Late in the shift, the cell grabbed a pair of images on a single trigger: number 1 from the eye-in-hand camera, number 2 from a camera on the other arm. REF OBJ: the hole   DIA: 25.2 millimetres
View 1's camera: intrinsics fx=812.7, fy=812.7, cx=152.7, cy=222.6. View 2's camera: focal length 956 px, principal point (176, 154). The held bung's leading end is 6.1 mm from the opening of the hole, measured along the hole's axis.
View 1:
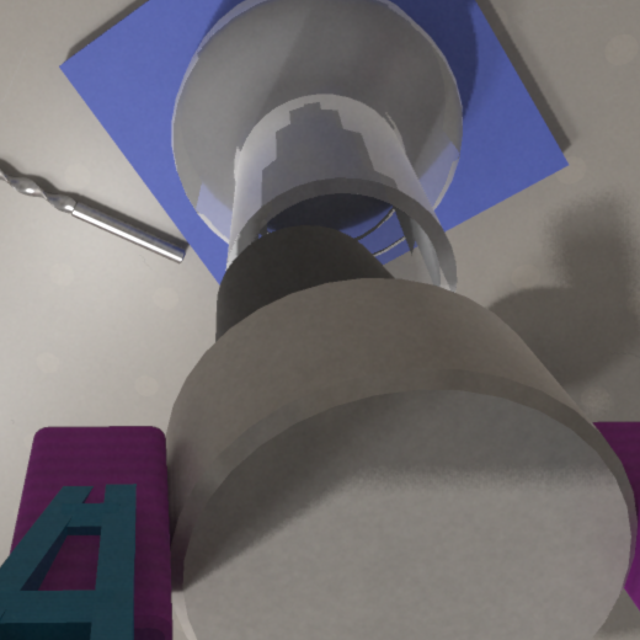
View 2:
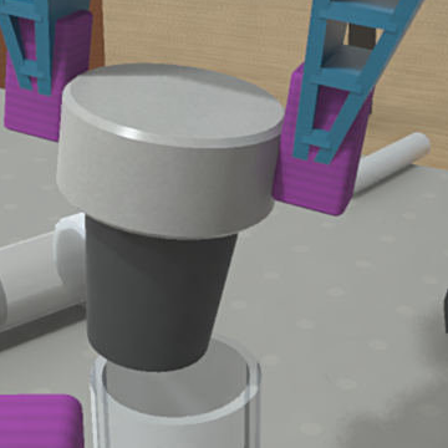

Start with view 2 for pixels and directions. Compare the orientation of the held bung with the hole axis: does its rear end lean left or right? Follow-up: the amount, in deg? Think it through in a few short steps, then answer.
Tip at (148, 335)
30 mm back along its center line: (167, 174)
If it were straight, that would be at (142, 170)
The difference has a component of 24.9 px right
At about 6.33 px/mm, that's 24.9 / 6.33 = 3.9 mm
Its rear end leans asin(3.9 / 30) = 7° that way, so its tip points left
Answer: Right, 7°

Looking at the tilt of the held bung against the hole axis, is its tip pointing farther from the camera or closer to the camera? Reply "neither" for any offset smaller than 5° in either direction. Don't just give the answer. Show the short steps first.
If it were straight, the held bung would be seen about 59° from end-on
It's seen about 56° from end-on
Its rear end leans 59 - 56 = 3° closer to the camera, so its tip points farther from the camera
Answer: neither

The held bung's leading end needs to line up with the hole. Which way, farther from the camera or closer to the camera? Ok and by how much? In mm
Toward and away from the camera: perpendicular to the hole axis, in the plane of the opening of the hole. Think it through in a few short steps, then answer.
View 2: tip at (148, 335), hole at (175, 372)
View 1: tip at (301, 303), hole at (338, 284)
Let g be the gap along the axis, d the offset away from view 2's camera, and s the offset to the right in view 2
s ≈ -4.5 mm
In view 2 it looks 6.2 mm out along the axis: 0.84 g + 0.55 d + 0.01 s = 6.2
In view 1 it looks 1.6 mm out along the axis: 0.46 g - 0.88 d - 0.15 s = 1.6
Solving: g = 6.1 mm, d = 2.1 mm
Answer: Closer, 2.1 mm

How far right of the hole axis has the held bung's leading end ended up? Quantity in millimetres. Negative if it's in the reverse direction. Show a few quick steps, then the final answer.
Tip at (148, 335), hole at (175, 372)
Gap along the axis ≈ 6.1 mm
Pushed straight in, it lands at (149, 366)
Its miss has a component of 26.5 px left
Scale that way ≈ 5.85 px/mm
Offset = 26.5 / 5.85 = 4.5 mm
Answer: -4.5
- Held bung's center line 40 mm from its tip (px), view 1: (393, 547)
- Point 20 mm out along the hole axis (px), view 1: (353, 369)
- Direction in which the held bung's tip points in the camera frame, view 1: [-0.01, -0.38, 0.93]
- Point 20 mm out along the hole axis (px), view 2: (173, 267)
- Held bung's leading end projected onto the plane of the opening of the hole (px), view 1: (299, 281)

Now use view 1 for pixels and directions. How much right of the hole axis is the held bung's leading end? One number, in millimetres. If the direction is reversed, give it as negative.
-4.9

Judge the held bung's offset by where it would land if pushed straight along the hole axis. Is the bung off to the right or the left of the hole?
It's off to the left.
